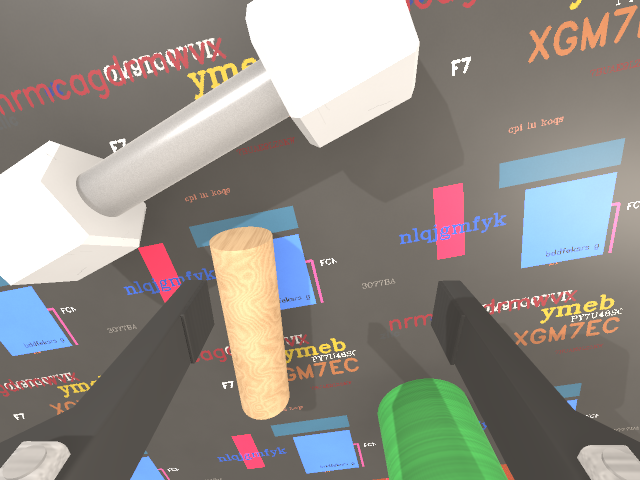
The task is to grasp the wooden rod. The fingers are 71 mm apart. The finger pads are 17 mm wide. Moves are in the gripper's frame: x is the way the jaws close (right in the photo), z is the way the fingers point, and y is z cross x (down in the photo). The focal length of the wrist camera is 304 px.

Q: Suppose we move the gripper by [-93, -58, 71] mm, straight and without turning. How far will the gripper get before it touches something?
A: About 96 mm

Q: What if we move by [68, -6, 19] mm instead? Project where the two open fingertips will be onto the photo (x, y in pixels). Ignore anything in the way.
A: [410, 258] and [605, 258]
